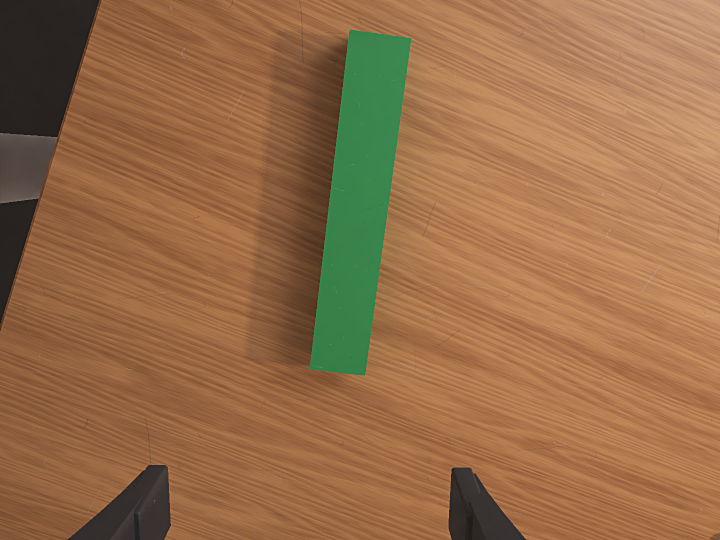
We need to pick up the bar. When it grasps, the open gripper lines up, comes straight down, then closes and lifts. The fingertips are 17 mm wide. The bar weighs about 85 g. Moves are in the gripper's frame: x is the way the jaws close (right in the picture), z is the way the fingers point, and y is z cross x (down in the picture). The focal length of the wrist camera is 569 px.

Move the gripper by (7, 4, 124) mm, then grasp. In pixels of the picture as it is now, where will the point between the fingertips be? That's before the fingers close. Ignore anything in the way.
(339, 363)

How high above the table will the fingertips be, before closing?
16 mm

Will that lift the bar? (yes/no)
yes
